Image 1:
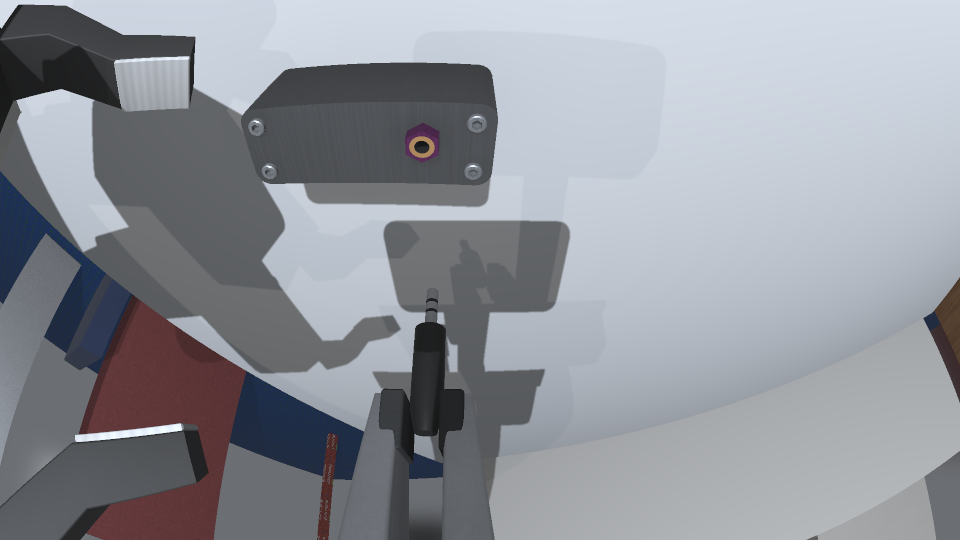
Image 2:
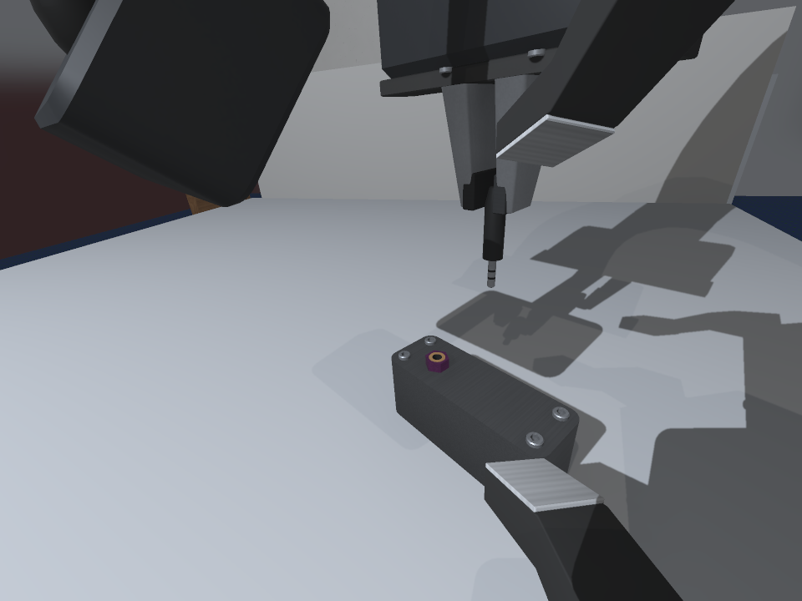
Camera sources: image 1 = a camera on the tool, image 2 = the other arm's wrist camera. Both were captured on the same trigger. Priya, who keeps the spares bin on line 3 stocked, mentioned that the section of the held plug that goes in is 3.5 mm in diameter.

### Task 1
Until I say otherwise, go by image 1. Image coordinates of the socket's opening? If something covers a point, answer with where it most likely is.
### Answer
(421, 147)
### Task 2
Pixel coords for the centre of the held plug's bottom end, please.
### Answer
(432, 290)
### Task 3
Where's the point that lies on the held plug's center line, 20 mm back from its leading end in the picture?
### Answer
(429, 348)
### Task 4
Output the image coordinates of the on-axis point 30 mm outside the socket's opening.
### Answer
(409, 225)
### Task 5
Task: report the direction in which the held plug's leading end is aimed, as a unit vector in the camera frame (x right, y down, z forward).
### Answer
[-0.02, -0.77, 0.64]
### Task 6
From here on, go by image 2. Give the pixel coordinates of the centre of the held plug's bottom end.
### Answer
(490, 286)
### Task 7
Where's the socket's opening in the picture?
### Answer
(437, 357)
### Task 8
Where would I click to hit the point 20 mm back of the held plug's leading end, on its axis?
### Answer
(493, 244)
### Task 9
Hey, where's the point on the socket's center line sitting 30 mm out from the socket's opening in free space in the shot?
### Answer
(435, 291)
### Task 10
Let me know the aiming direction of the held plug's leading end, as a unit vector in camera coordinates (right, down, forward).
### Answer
[0.06, 0.89, 0.45]
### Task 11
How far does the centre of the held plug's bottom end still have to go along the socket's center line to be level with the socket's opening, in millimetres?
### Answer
17 mm
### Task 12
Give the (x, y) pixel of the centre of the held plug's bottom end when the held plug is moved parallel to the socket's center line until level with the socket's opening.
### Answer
(488, 319)
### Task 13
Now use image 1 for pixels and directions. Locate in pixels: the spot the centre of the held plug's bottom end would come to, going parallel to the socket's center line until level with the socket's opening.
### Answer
(435, 248)
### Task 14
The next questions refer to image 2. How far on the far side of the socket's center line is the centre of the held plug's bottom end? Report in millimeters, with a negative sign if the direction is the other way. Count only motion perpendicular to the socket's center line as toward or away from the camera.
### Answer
32
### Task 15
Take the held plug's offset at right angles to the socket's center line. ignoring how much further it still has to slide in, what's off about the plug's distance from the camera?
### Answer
it's too far
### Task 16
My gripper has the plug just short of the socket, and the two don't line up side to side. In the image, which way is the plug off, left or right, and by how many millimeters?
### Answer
Right, 22 mm
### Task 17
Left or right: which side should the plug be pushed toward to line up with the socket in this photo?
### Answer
left
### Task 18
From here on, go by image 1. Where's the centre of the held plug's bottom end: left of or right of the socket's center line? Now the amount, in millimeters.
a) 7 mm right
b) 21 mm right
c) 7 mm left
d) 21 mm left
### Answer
a
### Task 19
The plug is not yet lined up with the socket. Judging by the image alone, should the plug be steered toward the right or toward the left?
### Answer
Toward the left
